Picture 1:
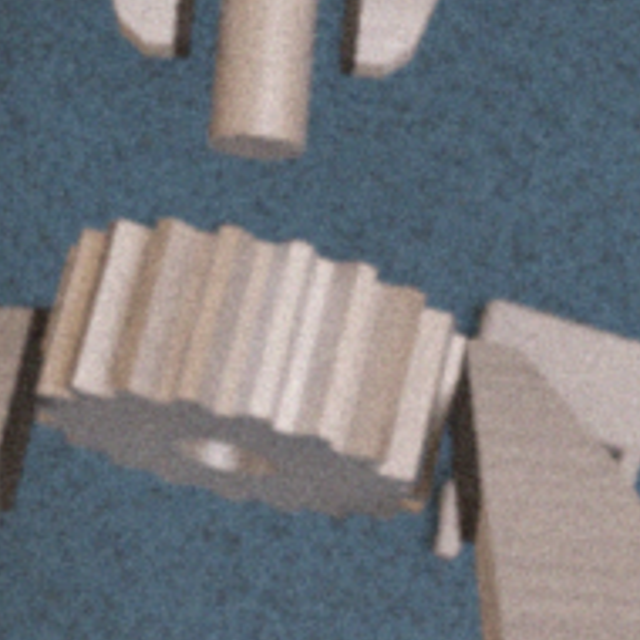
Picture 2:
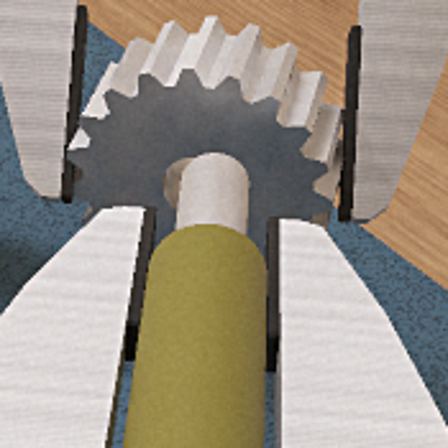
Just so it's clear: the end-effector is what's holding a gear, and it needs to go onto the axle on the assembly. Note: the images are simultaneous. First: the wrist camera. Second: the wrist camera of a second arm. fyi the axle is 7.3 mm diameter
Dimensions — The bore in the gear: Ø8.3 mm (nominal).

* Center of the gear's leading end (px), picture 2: (197, 188)
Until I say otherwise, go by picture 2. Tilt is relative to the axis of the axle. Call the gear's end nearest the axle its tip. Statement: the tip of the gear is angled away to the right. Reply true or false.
false
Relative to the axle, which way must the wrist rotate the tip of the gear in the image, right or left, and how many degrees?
Right, 9 degrees
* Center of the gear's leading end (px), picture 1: (267, 299)
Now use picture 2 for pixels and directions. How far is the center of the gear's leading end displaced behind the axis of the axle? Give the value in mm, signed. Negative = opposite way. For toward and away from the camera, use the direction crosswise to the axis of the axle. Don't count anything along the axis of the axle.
6.2
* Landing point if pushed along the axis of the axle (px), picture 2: (193, 231)
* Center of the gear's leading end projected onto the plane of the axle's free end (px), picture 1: (279, 168)
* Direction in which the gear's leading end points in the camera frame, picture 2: [-0.19, 0.53, -0.83]
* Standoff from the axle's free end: 10.3 mm
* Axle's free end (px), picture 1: (256, 146)
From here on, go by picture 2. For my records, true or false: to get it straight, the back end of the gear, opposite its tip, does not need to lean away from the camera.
False
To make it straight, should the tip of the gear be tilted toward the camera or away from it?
The tip should be tilted 6° toward the camera.
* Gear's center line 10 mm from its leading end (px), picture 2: (215, 144)
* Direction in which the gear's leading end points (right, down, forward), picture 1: [0.23, -0.93, 0.29]
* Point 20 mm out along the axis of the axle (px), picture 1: (231, 409)
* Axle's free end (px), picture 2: (215, 183)
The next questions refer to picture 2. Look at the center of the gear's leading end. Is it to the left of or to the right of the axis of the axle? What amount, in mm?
1.9 mm left
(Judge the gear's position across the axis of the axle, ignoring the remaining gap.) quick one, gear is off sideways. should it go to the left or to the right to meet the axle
to the right
